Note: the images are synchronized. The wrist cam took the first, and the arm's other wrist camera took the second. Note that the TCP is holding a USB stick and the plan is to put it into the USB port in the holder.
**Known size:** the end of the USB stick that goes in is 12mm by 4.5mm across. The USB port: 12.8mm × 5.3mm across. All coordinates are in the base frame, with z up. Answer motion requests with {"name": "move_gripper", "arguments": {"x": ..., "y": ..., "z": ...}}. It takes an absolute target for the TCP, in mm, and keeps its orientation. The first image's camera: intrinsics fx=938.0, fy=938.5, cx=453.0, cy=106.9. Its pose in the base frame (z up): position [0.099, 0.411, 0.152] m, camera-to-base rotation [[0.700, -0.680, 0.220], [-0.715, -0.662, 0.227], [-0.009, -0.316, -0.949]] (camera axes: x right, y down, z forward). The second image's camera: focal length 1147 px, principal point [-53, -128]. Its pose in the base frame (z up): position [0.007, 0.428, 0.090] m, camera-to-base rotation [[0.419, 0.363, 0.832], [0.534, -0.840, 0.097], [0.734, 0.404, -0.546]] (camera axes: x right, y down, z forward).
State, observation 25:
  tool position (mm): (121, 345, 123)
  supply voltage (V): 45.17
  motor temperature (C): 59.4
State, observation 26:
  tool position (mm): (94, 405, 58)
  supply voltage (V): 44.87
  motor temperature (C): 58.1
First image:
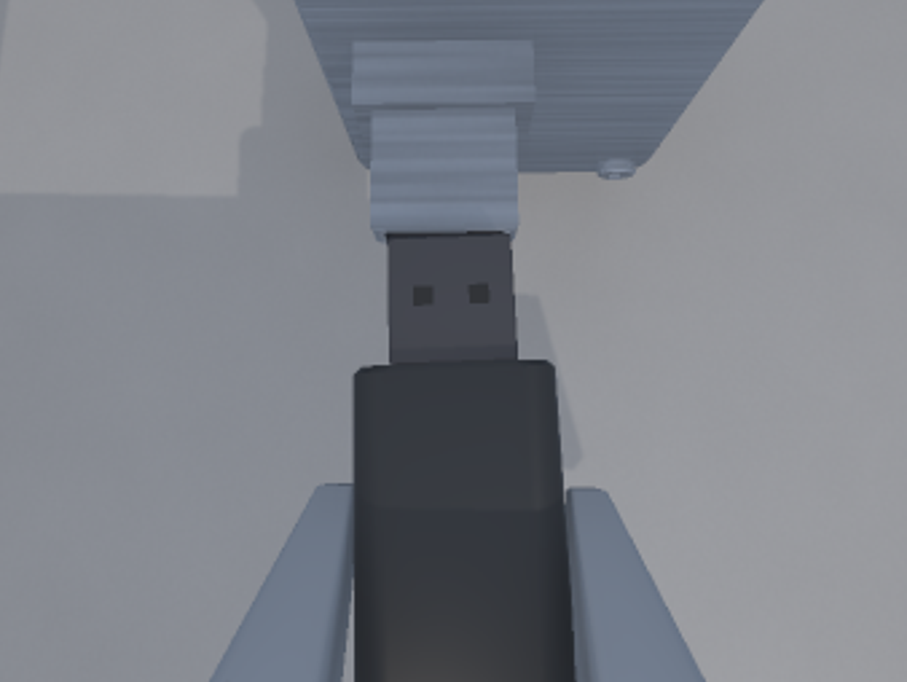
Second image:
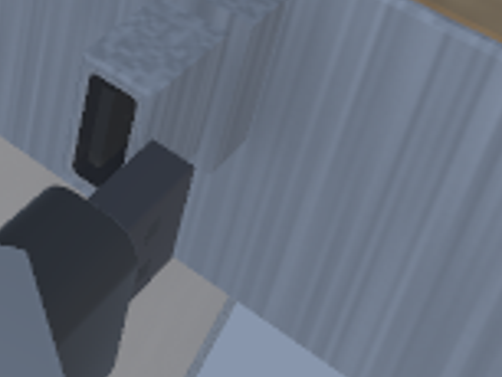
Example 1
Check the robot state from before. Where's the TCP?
(94, 405, 58)
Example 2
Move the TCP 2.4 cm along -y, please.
{"name": "move_gripper", "arguments": {"x": 94, "y": 381, "z": 58}}
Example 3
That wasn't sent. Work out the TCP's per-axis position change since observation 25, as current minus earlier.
(-27, 60, -65)
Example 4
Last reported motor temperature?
58.1 C
